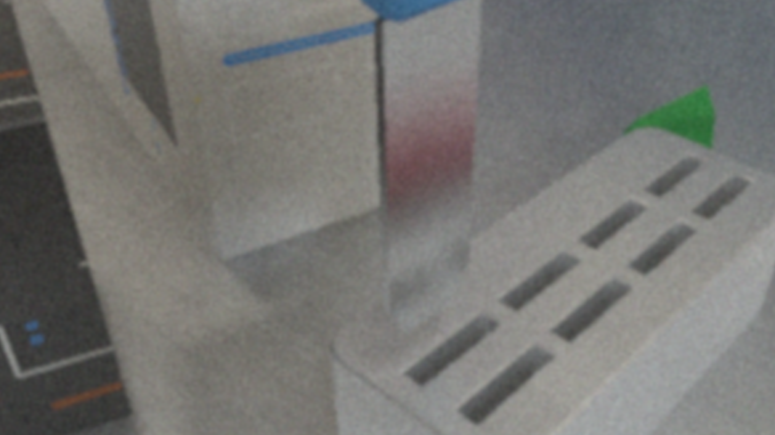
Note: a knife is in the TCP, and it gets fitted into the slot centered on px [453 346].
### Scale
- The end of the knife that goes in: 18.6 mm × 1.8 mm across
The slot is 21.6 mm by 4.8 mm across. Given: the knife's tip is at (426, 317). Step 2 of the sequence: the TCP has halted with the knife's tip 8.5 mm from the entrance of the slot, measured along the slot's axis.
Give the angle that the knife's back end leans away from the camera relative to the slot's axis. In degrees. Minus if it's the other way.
0
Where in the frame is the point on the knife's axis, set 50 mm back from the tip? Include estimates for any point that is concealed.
(429, 50)
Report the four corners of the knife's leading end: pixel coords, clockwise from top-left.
(402, 331), (446, 301), (450, 303), (406, 333)
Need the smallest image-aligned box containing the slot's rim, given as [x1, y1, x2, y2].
[402, 310, 501, 385]
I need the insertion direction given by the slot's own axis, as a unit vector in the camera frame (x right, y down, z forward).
[-0.03, 0.79, 0.61]
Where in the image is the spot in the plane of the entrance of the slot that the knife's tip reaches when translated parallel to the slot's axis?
(426, 351)
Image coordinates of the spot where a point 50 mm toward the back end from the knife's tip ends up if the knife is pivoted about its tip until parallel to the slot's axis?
(429, 49)
